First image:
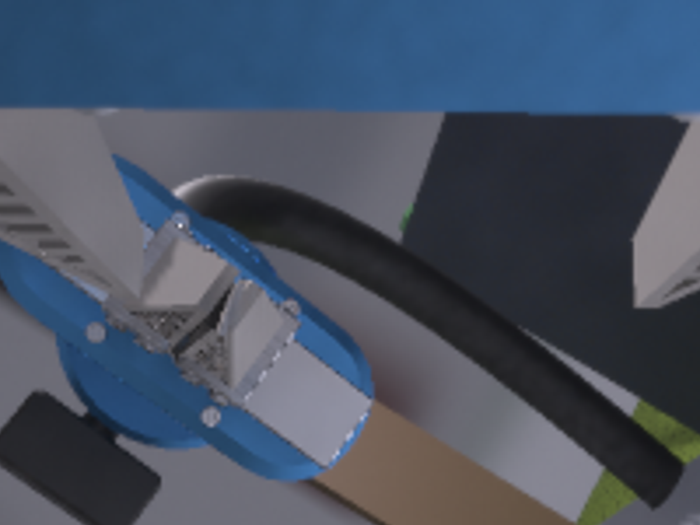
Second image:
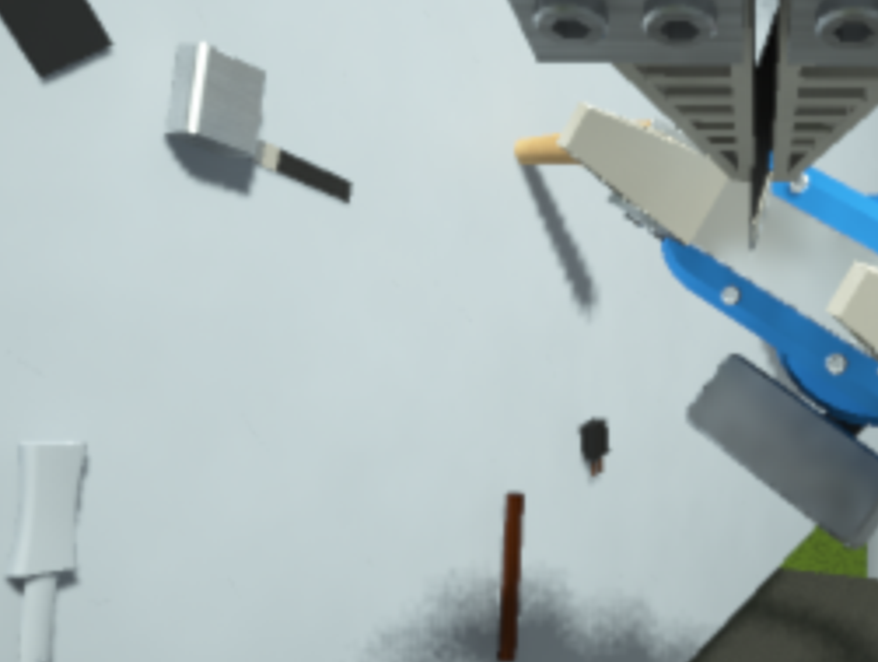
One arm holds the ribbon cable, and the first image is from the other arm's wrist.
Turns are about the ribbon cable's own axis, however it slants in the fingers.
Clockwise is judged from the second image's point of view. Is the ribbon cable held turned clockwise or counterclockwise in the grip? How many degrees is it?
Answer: clockwise, 15°
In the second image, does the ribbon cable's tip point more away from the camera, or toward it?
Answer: away
